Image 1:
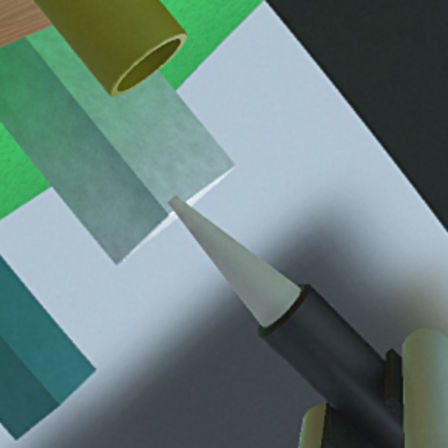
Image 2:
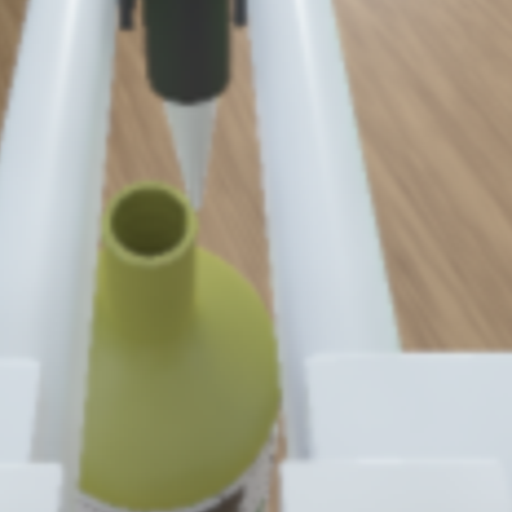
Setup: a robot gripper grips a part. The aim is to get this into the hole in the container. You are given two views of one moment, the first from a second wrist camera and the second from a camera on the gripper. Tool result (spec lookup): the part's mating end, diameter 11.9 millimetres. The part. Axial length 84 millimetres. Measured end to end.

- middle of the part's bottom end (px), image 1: x=171, y=198
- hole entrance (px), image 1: x=149, y=65
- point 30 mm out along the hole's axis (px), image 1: x=230, y=165
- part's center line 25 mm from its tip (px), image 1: x=252, y=279
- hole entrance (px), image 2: x=149, y=221
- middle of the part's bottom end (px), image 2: x=196, y=204
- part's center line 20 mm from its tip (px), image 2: x=192, y=132
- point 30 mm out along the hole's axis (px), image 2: x=148, y=139
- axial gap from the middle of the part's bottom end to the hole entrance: 28.0 mm
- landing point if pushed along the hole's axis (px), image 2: x=194, y=279
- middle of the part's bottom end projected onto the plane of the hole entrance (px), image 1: x=91, y=100
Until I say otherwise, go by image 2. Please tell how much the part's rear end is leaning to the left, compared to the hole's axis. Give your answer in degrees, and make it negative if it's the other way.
3
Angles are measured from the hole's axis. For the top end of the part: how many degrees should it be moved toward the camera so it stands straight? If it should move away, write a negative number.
+7°
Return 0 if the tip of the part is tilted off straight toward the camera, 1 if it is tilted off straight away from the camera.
0
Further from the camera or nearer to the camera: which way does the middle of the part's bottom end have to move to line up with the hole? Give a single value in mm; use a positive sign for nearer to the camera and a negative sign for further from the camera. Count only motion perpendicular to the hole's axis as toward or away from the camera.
-14.3
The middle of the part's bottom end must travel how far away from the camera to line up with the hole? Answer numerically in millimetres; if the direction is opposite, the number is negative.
14.3
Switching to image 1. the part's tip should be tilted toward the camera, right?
no
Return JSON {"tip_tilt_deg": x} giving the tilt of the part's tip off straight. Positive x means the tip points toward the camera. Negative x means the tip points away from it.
{"tip_tilt_deg": 6}
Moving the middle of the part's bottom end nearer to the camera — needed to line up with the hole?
no
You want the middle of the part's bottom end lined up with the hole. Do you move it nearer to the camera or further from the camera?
further
